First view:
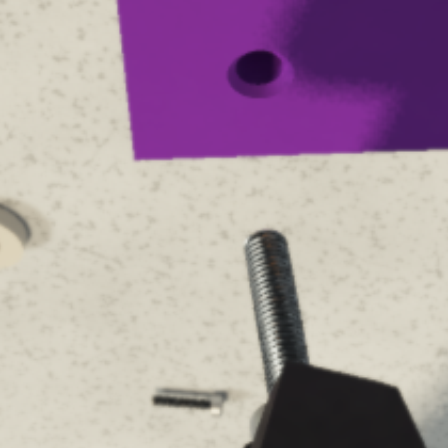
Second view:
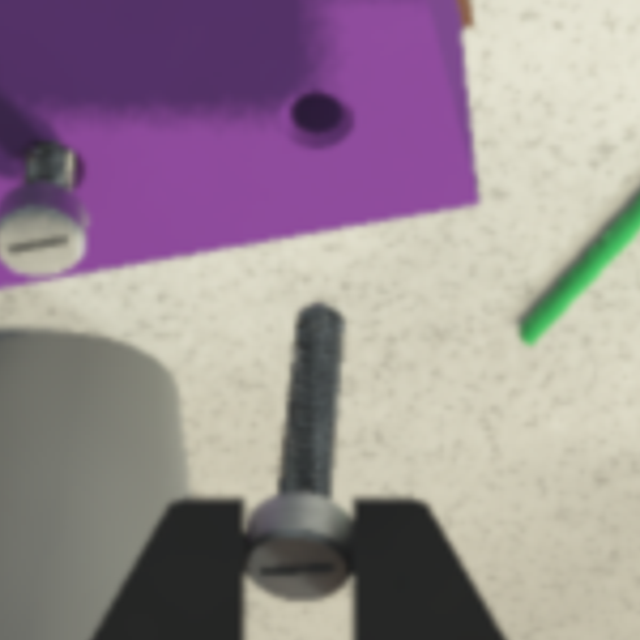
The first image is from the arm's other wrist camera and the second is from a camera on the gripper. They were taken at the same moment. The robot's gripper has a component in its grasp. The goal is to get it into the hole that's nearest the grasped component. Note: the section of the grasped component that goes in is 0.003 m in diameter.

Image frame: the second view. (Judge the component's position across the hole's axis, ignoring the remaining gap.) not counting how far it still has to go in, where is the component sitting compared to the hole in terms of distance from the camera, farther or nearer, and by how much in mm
farther, 2 mm
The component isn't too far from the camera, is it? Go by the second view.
Yes, it is.
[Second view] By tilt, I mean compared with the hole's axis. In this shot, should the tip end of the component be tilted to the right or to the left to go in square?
It should be tilted to the left.
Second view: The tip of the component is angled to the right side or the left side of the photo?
It is angled to the right side.
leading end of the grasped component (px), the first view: (265, 243)
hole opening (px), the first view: (260, 74)
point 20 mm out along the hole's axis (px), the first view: (299, 297)
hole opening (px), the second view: (316, 119)
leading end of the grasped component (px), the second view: (320, 319)
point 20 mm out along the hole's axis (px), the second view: (319, 356)
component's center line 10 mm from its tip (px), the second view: (307, 458)
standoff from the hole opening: 1.6 cm
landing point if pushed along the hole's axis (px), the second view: (318, 140)
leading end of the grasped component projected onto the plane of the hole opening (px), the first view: (237, 72)
